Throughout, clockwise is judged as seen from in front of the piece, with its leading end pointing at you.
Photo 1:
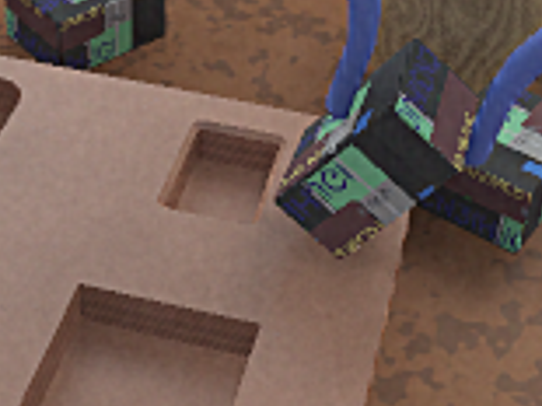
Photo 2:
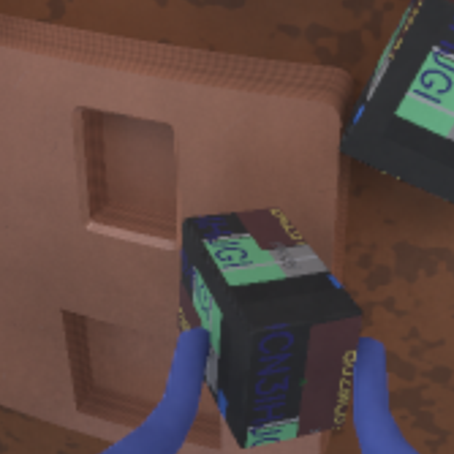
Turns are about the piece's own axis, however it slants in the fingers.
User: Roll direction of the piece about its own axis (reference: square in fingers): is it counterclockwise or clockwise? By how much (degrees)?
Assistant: counterclockwise, 3°
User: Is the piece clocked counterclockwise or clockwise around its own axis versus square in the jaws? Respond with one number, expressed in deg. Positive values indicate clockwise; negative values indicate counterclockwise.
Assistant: -3
